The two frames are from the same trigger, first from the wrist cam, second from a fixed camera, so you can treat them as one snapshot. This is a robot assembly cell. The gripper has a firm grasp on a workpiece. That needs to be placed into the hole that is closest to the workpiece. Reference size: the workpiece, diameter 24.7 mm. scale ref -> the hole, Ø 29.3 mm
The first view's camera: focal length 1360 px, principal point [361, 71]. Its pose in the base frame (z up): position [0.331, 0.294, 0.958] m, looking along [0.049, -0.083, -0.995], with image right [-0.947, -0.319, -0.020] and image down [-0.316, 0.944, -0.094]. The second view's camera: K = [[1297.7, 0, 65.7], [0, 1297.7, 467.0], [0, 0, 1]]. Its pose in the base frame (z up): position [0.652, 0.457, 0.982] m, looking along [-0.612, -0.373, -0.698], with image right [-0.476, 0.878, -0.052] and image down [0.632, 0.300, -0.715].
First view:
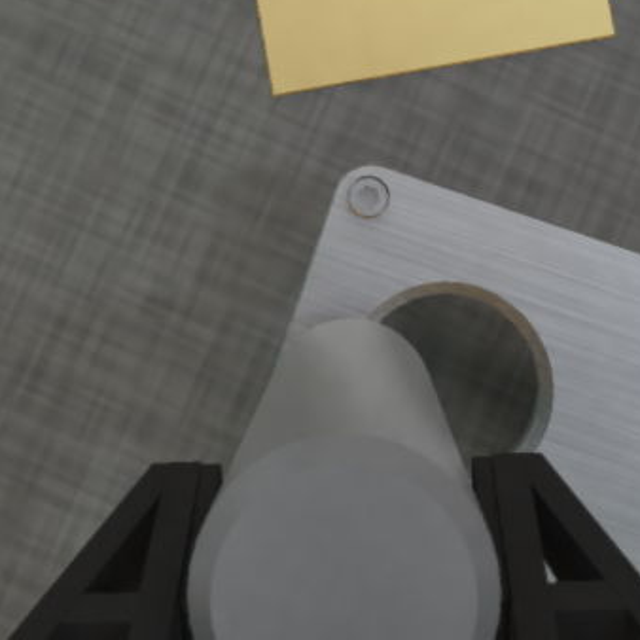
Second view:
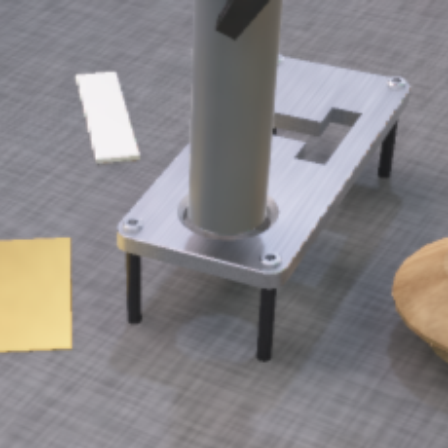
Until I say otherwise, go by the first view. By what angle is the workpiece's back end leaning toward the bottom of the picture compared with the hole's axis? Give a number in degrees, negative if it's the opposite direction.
0
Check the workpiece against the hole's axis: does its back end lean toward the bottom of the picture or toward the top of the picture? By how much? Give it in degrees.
0°
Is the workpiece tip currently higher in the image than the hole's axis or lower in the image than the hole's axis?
Lower
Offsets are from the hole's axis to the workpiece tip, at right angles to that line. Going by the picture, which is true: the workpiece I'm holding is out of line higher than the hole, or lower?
lower
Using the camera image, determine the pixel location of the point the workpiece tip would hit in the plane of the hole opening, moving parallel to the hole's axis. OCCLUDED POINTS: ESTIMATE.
[352, 393]
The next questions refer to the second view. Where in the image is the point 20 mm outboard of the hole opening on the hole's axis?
[230, 157]
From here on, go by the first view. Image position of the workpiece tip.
[350, 399]
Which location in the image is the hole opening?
[446, 389]
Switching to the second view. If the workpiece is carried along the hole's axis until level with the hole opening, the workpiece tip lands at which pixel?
[226, 237]
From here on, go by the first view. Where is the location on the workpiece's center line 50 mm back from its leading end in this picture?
[348, 467]
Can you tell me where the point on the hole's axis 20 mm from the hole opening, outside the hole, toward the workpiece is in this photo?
[452, 408]
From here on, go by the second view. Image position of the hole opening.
[227, 211]
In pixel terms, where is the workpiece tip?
[226, 217]
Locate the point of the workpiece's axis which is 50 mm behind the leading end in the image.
[234, 69]
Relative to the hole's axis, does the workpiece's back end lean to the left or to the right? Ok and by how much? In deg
Right, 1°
